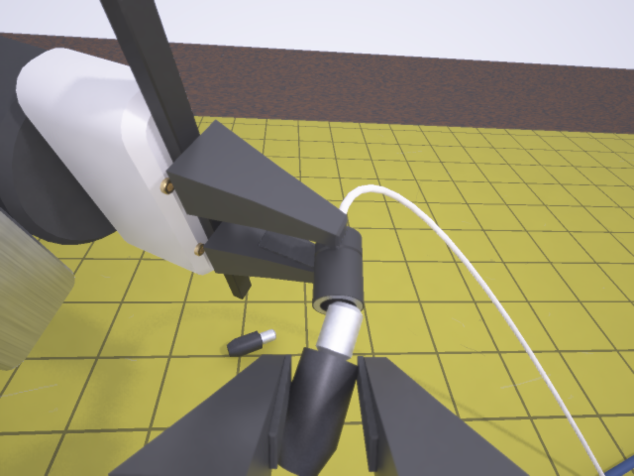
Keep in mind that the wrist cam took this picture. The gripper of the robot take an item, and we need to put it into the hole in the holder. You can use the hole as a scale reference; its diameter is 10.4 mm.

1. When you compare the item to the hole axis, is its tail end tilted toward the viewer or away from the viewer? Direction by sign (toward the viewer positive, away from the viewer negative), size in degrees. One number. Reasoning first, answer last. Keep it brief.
If it were straight, the item would be seen about 66° from end-on
It's seen about 78° from end-on
Its tail end leans 78 - 66 = 12° away from the viewer, so its tip points toward the viewer
Answer: -12

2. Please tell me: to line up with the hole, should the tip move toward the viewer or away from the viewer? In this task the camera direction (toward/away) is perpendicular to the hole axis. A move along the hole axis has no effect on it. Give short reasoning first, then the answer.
Tip at x=347, y=306, hole at x=338, y=306
Gap along the axis ≈ 1.4 mm
Pushed straight in, it lands at x=347, y=301
Its miss has a component of 4.6 px toward the viewer
Scale that way ≈ 1.52 px/mm
Offset = 4.6 / 1.52 = 3.0 mm
Answer: Away

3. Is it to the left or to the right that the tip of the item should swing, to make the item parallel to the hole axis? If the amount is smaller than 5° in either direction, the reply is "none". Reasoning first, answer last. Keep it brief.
Tip at x=347, y=306
30 mm back along its center line: x=311, y=422
If it were straight, that would be at x=348, y=429
The difference has a component of 38.1 px to the left
At about 4.25 px/mm, that's 38.1 / 4.25 = 9.0 mm
Its tail end leans asin(9.0 / 30) = 17° that way, so its tip points to the right
Answer: Left
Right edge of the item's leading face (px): x=359, y=310
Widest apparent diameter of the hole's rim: 37 px
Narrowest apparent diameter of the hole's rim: 15 px
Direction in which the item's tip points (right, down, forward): [0.33, -0.88, 0.34]
